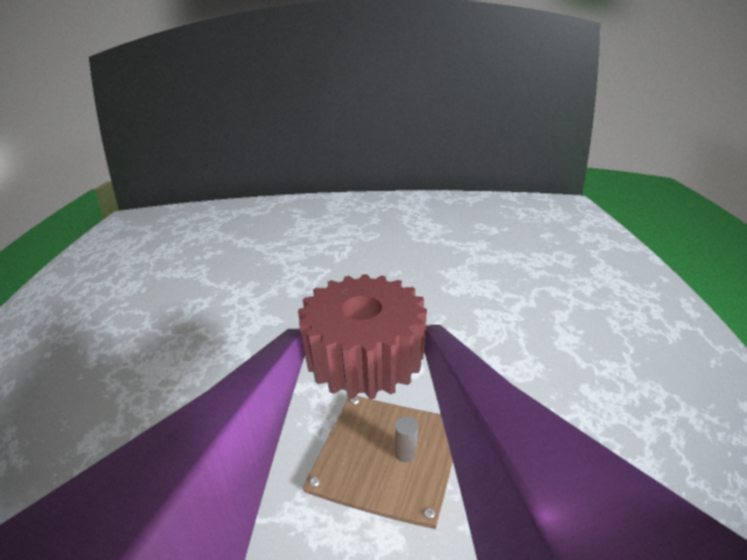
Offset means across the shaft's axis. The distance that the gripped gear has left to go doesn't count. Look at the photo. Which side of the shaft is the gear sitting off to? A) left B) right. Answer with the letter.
A
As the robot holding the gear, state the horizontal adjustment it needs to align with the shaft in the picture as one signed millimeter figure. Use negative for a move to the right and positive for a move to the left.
-18 mm
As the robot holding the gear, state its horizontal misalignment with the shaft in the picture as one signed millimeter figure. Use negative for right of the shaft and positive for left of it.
+18 mm
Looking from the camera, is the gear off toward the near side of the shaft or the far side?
Near side
